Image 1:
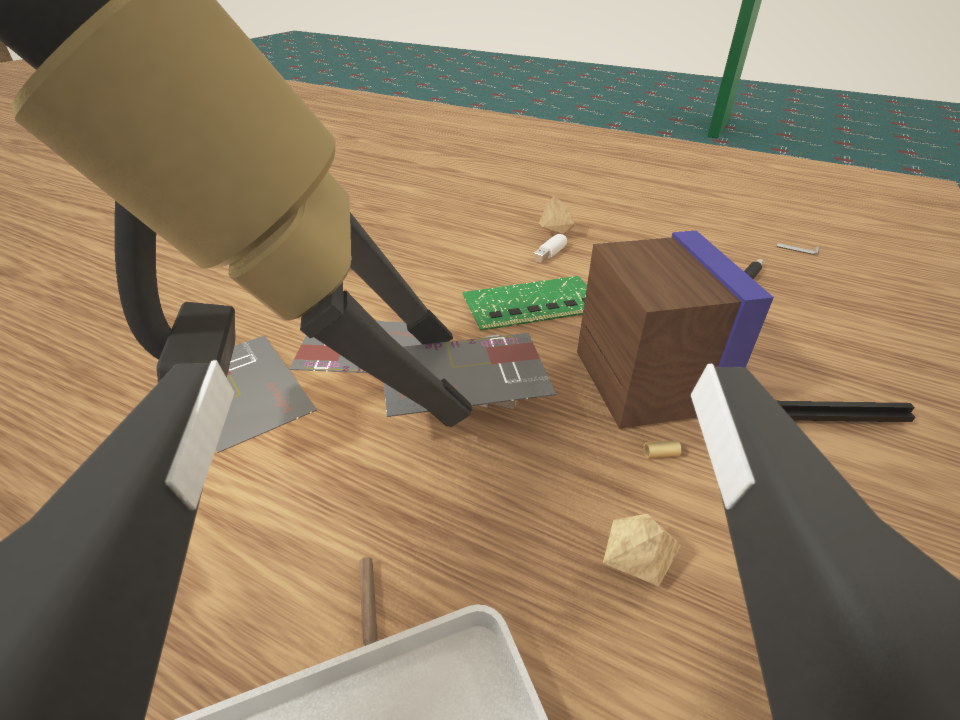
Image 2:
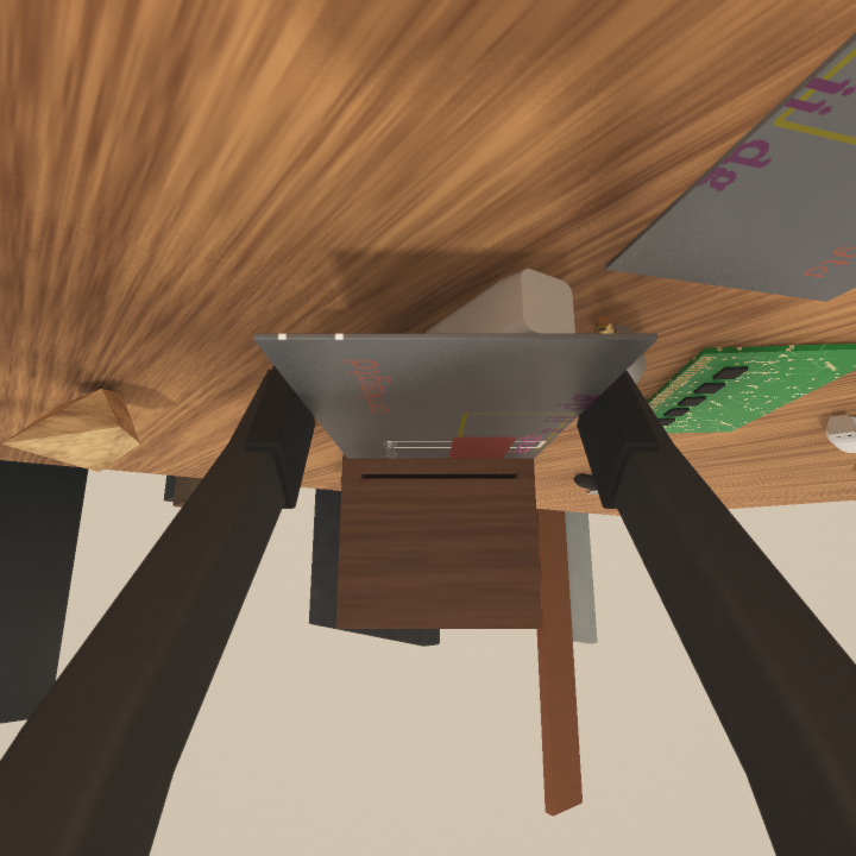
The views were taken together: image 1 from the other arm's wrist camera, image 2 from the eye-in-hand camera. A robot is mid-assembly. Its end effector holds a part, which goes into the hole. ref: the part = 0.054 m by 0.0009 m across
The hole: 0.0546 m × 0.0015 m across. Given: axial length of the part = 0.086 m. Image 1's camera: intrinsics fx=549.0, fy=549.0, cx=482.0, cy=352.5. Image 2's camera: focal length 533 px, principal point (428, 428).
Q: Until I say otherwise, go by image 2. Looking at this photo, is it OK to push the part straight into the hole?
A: Yes. It's lined up and straight, so guide it straight in.
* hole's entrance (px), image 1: (602, 354)
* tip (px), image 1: (541, 361)
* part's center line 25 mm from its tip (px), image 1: (497, 367)
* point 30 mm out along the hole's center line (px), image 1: (550, 360)
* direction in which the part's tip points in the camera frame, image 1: [0.98, -0.11, 0.16]
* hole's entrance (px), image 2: (439, 475)
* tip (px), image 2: (440, 457)
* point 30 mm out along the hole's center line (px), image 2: (440, 459)
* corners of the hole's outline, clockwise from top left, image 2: (364, 473), (513, 473), (513, 477), (364, 477)
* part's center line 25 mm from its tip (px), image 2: (443, 437)
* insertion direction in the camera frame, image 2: [0.00, 0.24, 0.97]
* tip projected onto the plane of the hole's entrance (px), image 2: (438, 475)
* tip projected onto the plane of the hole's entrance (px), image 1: (602, 354)
